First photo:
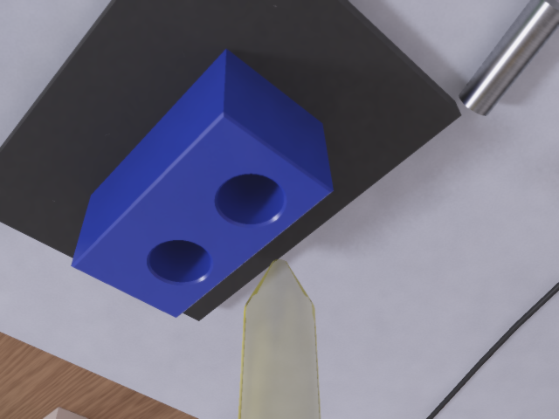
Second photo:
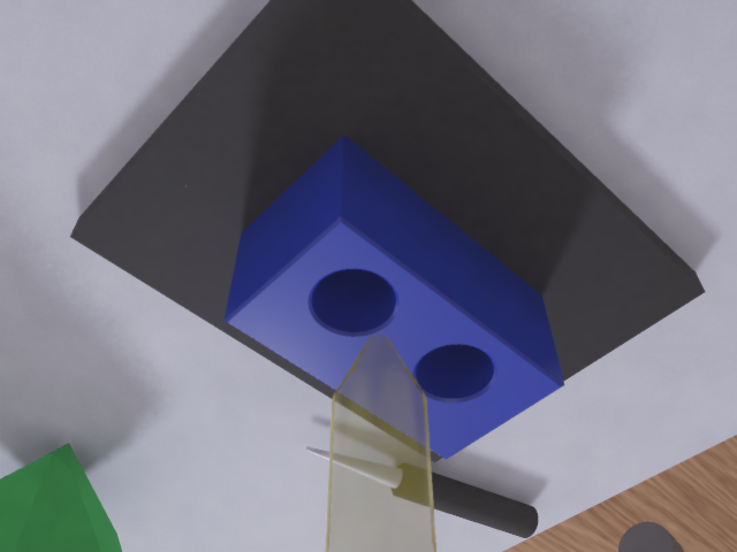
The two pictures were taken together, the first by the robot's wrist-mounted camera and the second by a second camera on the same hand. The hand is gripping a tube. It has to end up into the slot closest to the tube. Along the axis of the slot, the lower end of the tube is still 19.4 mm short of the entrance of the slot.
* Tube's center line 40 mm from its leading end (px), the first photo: (279, 403)
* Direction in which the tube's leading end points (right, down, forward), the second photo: [0.00, -0.67, 0.75]

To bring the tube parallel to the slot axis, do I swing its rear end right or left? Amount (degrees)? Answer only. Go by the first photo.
Right, 2.3°

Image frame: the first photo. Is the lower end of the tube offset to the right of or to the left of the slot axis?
Right

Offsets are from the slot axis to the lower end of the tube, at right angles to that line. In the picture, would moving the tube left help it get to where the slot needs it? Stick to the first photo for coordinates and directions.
Yes
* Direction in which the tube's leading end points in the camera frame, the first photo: [0.00, -0.67, 0.75]
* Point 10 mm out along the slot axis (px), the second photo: (353, 335)
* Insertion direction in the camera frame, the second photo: [0.00, -0.64, 0.77]
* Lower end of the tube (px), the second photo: (378, 342)
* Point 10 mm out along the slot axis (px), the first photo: (250, 226)
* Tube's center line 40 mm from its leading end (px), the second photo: (380, 525)
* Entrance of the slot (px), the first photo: (250, 201)
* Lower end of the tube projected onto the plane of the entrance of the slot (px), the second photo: (377, 278)
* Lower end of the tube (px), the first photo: (279, 264)

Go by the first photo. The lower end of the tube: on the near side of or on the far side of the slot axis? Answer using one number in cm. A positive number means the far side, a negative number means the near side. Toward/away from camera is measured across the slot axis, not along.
0.5

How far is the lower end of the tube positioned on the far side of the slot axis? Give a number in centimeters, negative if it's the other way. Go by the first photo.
0.5
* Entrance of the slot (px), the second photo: (353, 303)
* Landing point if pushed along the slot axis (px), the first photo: (276, 214)
